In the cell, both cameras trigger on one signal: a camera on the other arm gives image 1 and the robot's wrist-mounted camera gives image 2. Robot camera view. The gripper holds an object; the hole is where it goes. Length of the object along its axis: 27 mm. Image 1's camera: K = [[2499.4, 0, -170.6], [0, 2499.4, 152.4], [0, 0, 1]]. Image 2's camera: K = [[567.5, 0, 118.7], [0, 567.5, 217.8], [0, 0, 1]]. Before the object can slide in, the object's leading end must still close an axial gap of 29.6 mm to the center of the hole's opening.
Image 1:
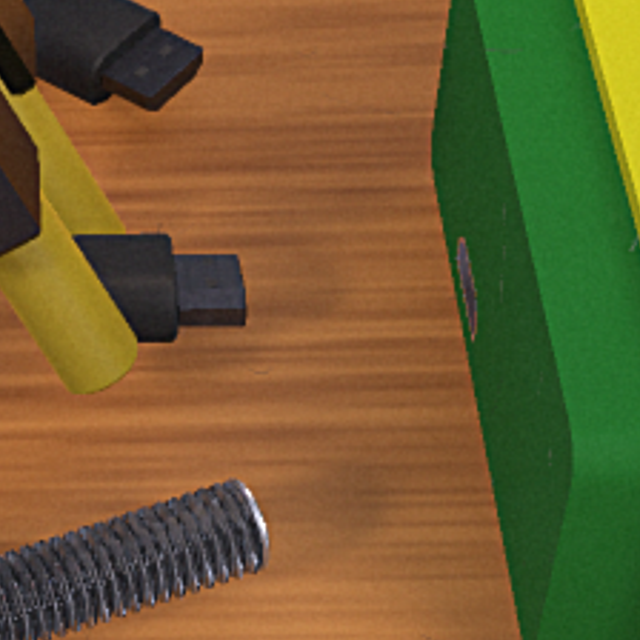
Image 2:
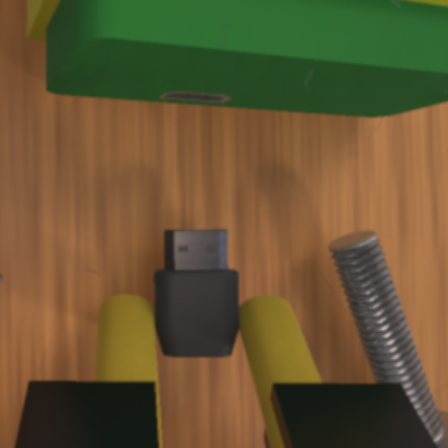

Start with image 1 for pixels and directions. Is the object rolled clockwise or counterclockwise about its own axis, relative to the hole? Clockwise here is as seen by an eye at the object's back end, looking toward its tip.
Counterclockwise
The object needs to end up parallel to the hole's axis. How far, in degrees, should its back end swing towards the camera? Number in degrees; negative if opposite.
-0.4
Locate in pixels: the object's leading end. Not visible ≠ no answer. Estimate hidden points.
[241, 285]
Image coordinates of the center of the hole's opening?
[467, 283]
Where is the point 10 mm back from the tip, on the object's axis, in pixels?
[165, 287]
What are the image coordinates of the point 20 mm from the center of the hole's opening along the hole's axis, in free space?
[314, 284]
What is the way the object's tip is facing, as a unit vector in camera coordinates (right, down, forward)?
[1.00, -0.02, -0.06]
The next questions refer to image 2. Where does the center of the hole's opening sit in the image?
[196, 96]
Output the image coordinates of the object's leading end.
[195, 229]
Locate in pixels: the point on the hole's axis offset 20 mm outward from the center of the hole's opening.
[196, 186]
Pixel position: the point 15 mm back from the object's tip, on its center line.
[196, 297]
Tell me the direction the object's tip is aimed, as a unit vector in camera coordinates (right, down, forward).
[-0.01, -1.00, 0.01]
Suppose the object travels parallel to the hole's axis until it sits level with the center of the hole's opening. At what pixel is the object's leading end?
[196, 97]
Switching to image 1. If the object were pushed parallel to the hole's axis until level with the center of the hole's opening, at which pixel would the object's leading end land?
[467, 283]
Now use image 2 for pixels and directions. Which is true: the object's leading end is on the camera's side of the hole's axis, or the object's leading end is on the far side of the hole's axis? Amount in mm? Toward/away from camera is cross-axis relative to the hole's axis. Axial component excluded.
0.1 mm to the far side
